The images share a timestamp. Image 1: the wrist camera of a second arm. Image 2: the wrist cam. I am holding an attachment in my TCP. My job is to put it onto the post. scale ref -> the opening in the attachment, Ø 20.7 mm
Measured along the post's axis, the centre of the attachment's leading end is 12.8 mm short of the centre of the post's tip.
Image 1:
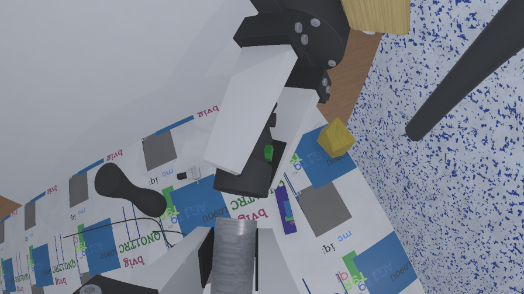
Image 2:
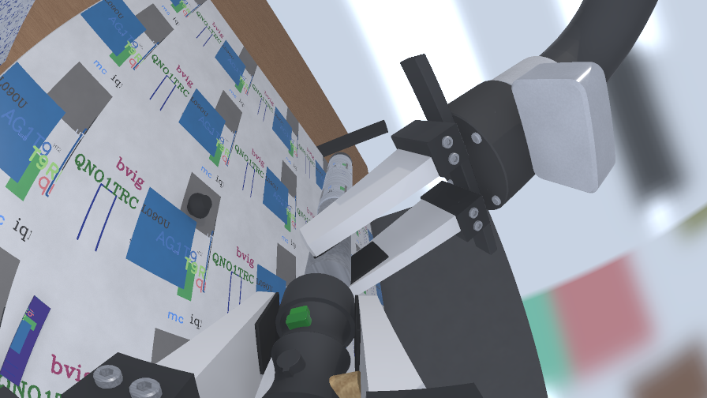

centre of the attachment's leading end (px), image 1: (240, 193)
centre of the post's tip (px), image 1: (236, 219)
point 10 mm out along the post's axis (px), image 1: (238, 198)
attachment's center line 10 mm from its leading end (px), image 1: (243, 173)
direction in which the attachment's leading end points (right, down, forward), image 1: [-0.15, 0.94, -0.30]
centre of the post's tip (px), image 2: (327, 280)
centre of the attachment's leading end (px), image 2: (318, 302)
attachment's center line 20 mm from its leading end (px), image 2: (313, 339)
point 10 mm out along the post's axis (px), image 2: (325, 296)
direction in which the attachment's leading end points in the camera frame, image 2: [0.01, -0.29, 0.96]
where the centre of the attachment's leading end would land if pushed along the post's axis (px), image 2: (321, 281)
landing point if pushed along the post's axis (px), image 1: (237, 219)
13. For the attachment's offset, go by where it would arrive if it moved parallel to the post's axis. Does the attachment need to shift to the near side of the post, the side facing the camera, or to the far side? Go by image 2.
near
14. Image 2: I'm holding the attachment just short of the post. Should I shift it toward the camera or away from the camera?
I should shift it toward the camera.
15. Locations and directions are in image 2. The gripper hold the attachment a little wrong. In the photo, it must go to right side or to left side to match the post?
Right side
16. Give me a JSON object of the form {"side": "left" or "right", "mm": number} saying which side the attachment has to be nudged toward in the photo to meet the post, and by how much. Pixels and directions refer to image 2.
{"side": "right", "mm": 2}
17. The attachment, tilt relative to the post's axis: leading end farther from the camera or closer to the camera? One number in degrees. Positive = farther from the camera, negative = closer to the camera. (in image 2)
+6
